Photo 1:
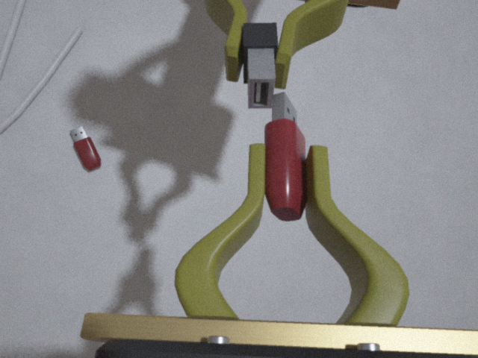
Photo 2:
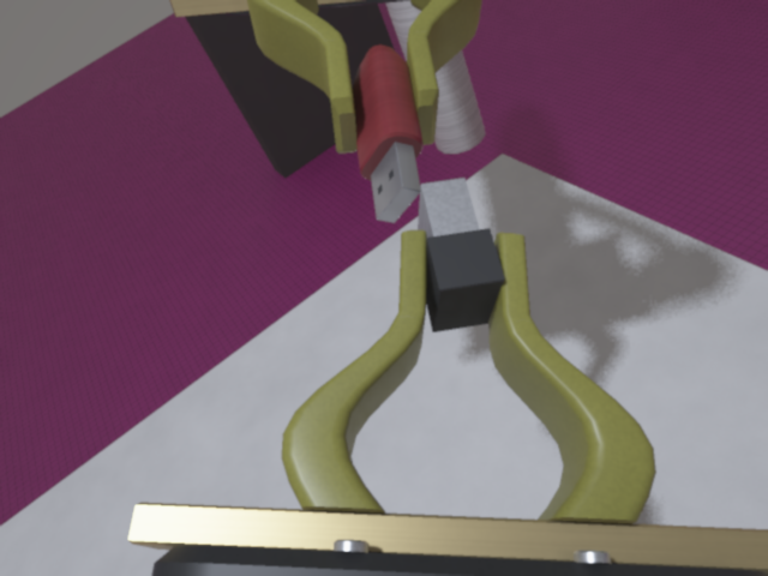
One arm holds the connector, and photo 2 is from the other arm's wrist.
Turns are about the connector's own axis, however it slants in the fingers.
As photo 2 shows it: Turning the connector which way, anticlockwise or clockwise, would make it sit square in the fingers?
Anticlockwise

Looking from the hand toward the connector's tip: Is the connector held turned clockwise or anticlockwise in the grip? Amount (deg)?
Anticlockwise, 27°

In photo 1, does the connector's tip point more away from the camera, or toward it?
Away

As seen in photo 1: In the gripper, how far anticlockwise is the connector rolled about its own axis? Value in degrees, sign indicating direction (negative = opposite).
27

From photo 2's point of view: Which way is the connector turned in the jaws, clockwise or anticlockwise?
Clockwise

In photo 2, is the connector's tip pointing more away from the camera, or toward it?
Toward
